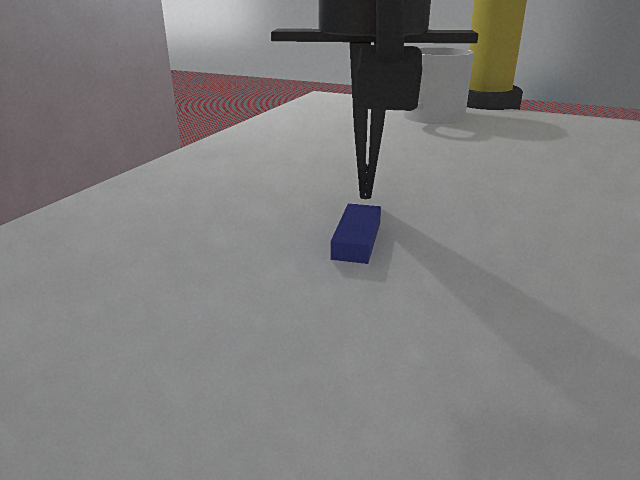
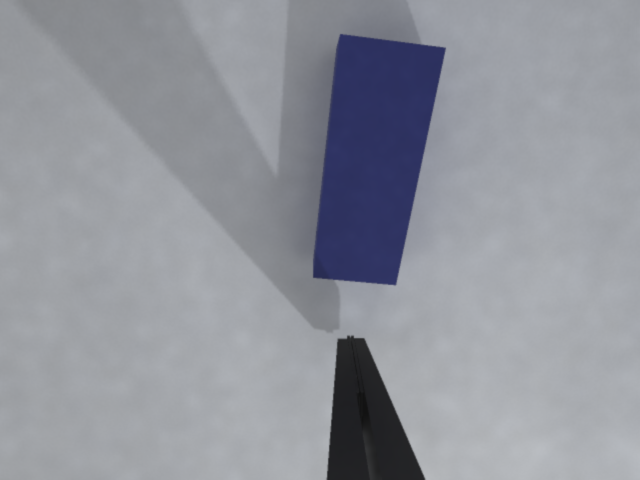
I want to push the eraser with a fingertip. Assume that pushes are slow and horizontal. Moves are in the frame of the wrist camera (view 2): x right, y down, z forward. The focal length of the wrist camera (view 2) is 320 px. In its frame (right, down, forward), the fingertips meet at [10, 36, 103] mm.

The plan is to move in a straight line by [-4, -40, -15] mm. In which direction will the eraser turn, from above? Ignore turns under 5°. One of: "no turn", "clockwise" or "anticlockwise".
clockwise

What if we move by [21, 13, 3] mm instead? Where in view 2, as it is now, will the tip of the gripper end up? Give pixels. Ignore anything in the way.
[413, 390]

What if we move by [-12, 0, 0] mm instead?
[312, 353]

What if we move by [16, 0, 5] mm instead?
[395, 348]

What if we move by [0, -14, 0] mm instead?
[349, 311]
